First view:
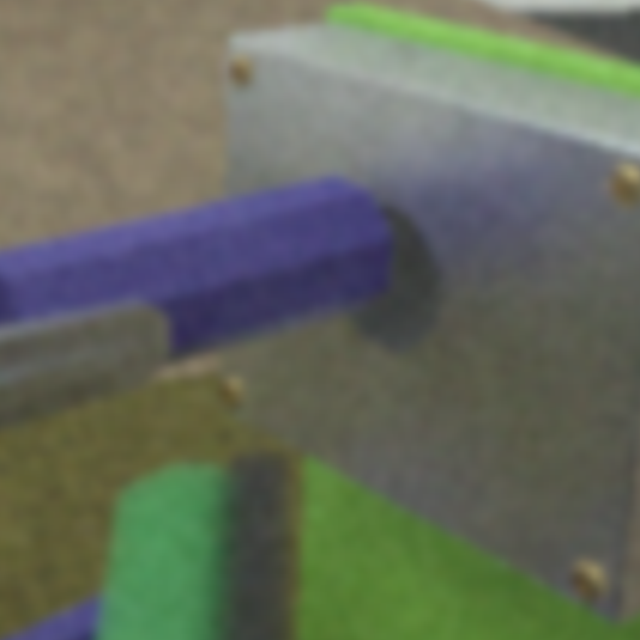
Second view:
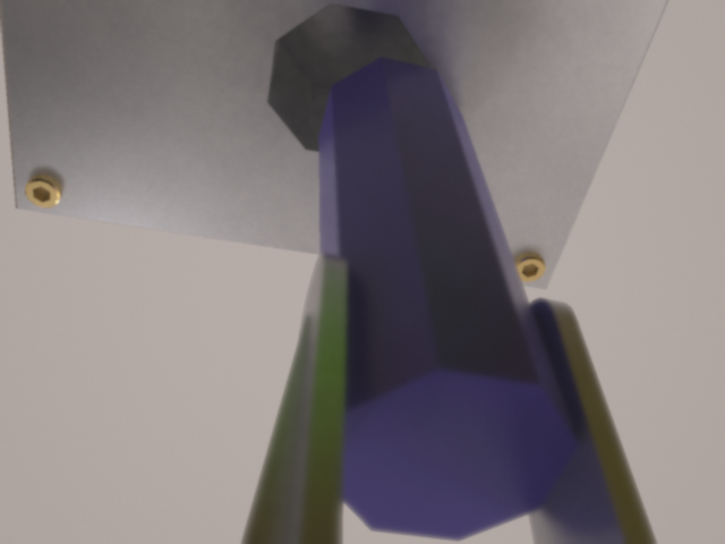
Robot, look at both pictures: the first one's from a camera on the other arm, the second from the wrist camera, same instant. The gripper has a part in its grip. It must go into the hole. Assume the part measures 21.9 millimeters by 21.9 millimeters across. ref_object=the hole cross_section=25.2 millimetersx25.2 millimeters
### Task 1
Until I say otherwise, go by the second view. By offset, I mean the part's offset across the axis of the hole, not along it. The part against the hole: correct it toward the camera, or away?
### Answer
toward the camera
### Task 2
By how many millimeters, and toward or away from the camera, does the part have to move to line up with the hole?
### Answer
6.4 mm toward the camera.
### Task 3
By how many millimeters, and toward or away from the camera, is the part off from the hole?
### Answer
6.4 mm away from the camera.
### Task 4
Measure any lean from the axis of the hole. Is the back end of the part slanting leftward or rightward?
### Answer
It slants rightward.
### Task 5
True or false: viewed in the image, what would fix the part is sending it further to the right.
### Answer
False
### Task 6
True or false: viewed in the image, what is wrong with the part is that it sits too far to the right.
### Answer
True
